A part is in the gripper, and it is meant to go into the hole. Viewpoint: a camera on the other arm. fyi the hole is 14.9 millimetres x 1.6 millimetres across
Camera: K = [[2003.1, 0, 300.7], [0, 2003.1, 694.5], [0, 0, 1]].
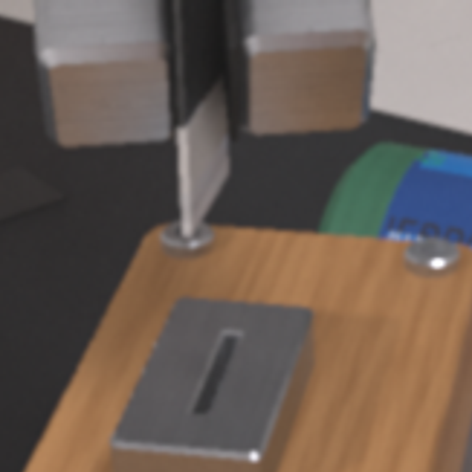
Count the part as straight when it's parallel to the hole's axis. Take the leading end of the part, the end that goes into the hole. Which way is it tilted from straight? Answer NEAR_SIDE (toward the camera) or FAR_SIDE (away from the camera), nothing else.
NEAR_SIDE
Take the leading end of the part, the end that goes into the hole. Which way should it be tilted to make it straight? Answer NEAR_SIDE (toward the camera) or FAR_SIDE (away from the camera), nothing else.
FAR_SIDE
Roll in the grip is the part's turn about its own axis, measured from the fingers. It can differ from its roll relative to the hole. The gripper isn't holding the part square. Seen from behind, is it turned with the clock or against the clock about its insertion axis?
It's turned with the clock.
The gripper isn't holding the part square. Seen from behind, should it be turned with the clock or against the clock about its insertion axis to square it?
It should be turned against the clock.
